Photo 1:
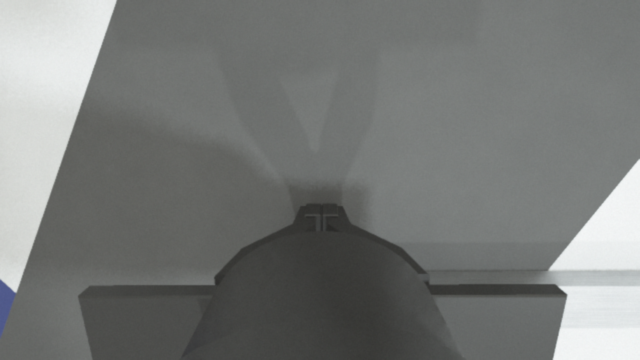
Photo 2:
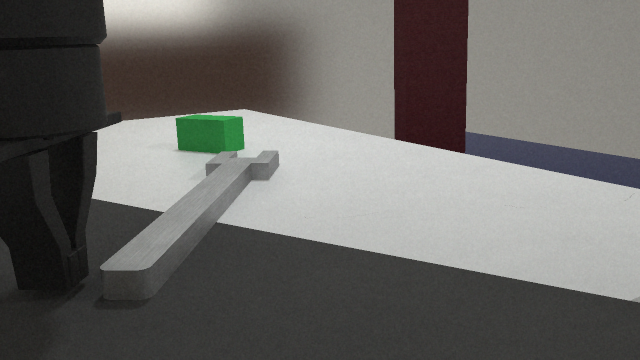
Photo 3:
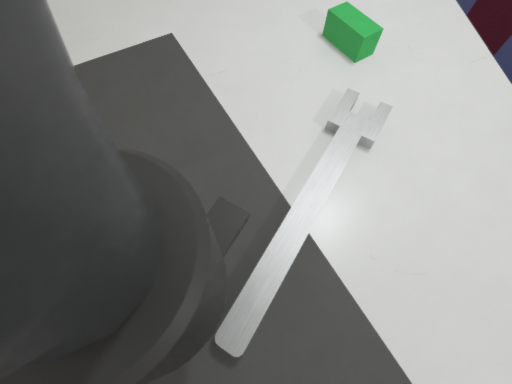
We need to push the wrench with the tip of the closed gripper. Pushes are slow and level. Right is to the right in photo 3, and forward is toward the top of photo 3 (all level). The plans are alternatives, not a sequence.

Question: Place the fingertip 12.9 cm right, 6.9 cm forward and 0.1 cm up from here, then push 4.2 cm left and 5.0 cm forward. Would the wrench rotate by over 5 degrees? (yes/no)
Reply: yes

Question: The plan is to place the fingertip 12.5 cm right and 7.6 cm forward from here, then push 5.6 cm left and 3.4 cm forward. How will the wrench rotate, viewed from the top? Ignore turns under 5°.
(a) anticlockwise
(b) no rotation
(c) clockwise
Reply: c

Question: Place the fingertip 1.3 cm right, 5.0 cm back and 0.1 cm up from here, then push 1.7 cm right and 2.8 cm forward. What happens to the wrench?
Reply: It slides along with almost no turn.

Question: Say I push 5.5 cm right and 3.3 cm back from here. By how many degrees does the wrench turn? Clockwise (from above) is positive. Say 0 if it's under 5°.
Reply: -15

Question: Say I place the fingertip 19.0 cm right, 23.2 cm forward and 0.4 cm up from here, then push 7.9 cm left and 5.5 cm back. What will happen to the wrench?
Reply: It slides, and turns counterclockwise by about 15° (seen from above).

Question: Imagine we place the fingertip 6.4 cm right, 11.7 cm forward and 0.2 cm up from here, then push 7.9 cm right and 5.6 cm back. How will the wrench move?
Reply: It slides, and turns counterclockwise by about 25° (seen from above).

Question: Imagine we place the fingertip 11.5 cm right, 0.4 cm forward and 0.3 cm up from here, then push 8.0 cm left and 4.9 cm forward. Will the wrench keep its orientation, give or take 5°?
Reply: No

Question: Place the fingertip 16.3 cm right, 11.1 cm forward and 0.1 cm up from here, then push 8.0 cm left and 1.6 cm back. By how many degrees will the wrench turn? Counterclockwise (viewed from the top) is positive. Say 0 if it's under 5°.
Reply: 0

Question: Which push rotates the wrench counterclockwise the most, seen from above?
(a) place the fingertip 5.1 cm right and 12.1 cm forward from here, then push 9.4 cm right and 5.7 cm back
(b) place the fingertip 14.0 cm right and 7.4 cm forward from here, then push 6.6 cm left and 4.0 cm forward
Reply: (a)

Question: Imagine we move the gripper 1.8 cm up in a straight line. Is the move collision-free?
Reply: Yes.

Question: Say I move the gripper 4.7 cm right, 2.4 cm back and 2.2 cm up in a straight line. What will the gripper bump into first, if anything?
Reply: The wrench
